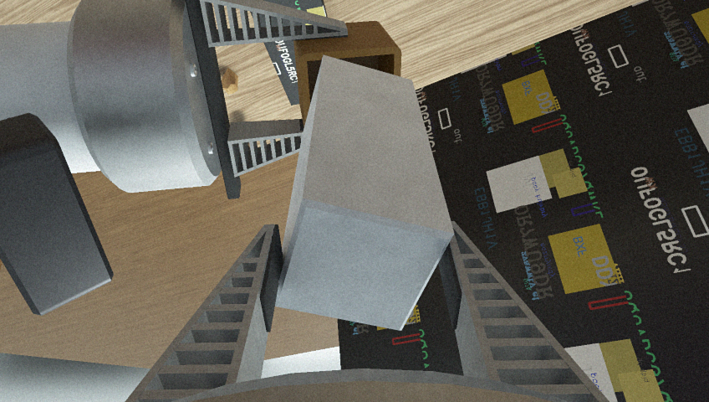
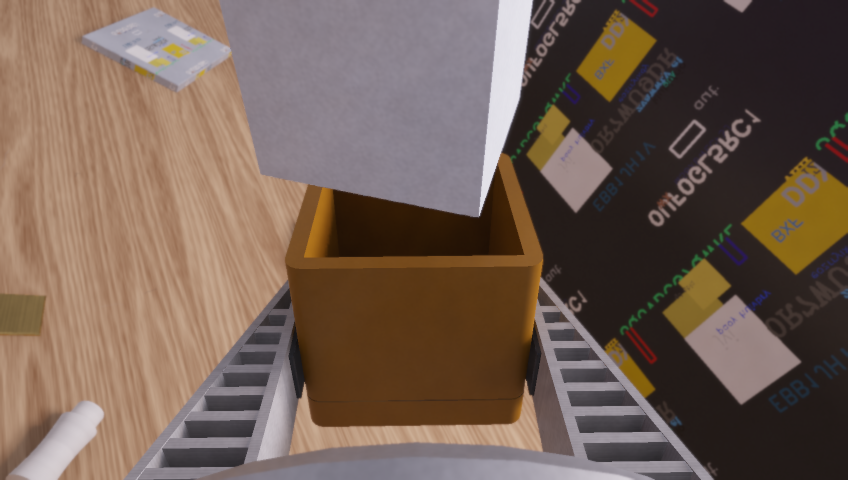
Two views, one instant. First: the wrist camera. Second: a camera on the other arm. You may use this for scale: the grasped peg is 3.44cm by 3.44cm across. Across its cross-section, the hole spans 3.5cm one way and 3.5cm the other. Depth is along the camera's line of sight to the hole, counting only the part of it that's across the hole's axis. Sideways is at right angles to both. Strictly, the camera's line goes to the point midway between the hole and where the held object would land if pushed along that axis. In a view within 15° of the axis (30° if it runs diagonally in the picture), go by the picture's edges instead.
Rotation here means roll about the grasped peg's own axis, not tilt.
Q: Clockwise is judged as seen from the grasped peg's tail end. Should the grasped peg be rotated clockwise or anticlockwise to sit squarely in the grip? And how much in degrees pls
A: 17.7° anticlockwise

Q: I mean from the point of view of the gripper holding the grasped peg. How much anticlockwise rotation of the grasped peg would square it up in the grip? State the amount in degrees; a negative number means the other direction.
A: +17.7

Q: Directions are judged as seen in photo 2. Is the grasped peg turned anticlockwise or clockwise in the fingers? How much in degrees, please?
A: 17.7° clockwise

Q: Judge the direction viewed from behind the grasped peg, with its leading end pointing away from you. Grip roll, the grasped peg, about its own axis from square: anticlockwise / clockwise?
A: clockwise
